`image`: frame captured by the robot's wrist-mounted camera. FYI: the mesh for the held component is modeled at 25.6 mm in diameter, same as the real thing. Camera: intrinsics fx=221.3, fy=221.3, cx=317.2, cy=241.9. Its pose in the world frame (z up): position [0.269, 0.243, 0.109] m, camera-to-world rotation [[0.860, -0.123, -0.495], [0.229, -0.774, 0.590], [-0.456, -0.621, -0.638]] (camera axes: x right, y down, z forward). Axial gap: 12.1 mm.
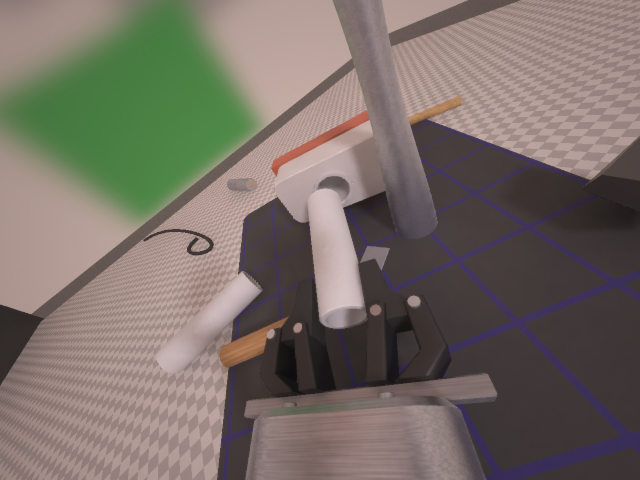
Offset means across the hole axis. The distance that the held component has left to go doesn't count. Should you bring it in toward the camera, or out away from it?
In toward the camera

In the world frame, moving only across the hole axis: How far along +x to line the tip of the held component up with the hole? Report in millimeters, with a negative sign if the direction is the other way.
7.7

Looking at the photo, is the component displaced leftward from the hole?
Yes

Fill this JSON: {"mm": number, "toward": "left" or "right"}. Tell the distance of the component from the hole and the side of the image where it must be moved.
{"mm": 8.0, "toward": "right"}

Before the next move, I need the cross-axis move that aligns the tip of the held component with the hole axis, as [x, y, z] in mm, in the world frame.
[7.7, 2.1, -1.4]

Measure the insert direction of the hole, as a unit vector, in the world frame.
[-0.26, 0.97, 0.00]

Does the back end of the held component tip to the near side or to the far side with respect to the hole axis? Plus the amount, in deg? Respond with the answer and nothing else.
1.3 degrees to the far side
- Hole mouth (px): (333, 191)
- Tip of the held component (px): (324, 203)
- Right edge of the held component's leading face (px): (340, 200)
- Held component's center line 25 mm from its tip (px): (328, 224)
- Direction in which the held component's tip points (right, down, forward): [-0.09, -0.72, 0.69]
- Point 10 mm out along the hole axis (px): (334, 198)
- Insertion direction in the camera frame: [0.00, -0.71, 0.70]
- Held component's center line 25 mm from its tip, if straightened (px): (324, 224)
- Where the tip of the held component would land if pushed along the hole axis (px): (323, 194)
